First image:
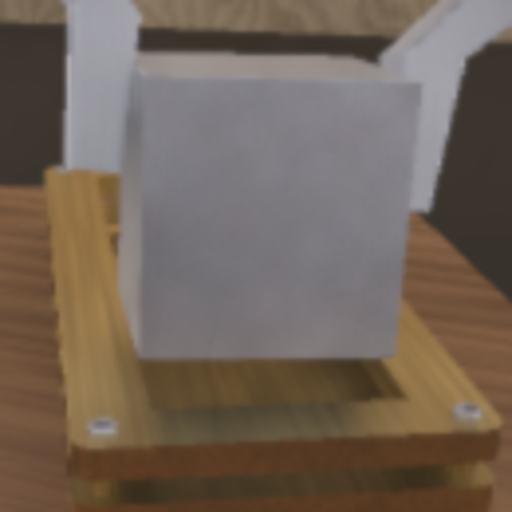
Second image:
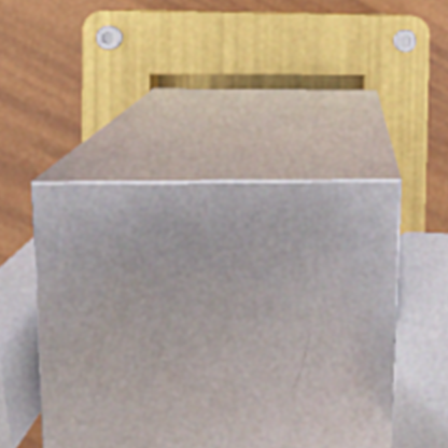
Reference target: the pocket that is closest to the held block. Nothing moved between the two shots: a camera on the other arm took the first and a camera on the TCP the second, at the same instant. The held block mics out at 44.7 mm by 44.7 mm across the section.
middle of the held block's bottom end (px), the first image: (245, 321)
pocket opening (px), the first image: (256, 352)
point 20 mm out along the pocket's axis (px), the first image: (261, 252)
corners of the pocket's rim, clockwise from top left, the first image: (127, 312), (344, 304), (408, 399), (149, 410)
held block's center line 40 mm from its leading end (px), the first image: (257, 105)
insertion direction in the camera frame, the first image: [-0.01, 0.90, 0.43]
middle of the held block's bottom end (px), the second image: (266, 194)
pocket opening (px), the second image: (258, 178)
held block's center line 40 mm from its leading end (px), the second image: (232, 314)
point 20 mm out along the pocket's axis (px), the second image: (247, 212)
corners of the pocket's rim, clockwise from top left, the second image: (149, 73), (365, 74), (361, 277), (148, 286)
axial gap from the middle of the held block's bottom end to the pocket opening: 6 mm
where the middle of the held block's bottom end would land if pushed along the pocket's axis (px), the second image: (268, 185)
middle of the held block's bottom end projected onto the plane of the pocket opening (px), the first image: (243, 349)
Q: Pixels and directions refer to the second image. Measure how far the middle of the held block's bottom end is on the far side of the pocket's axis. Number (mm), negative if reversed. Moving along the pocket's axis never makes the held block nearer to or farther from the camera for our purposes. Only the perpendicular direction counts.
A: 1
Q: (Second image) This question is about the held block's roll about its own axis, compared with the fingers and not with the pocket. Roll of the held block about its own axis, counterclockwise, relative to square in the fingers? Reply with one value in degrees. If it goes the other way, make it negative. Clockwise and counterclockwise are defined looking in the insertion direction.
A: 0.7
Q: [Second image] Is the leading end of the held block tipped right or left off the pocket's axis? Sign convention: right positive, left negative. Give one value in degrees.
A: 0.5
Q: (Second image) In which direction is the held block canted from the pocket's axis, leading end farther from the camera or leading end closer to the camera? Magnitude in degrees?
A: closer, 5.2°
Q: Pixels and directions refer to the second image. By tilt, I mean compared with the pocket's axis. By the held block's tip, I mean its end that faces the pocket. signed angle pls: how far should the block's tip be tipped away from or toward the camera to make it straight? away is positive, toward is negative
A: +5.2°
